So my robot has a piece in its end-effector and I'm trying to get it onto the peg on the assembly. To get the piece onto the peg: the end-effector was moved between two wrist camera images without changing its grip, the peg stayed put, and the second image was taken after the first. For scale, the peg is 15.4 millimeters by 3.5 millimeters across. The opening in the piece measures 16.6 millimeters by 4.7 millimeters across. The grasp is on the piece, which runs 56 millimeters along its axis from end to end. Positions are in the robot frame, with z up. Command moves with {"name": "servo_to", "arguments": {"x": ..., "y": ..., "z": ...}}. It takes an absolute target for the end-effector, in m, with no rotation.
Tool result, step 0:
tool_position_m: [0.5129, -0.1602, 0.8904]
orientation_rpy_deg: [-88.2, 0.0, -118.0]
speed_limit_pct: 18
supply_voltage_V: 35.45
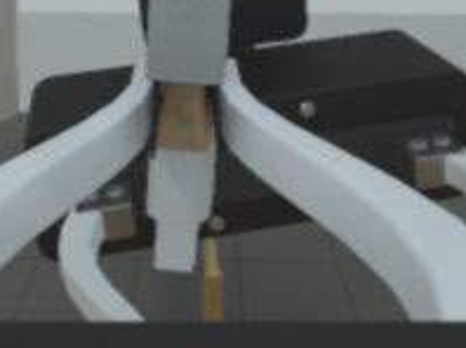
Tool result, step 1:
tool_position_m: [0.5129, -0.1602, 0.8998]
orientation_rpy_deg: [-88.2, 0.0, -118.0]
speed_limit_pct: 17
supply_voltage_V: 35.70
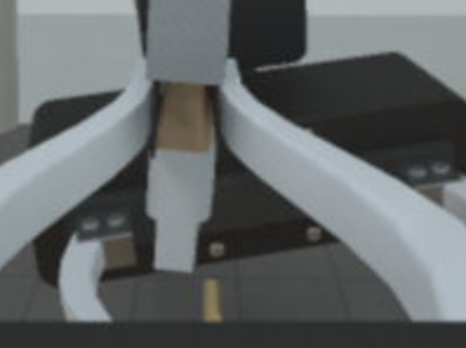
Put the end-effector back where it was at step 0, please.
{"name": "servo_to", "arguments": {"x": 0.5129, "y": -0.1602, "z": 0.8904}}
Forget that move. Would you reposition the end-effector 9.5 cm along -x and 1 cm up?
{"name": "servo_to", "arguments": {"x": 0.4179, "y": -0.1602, "z": 0.9098}}
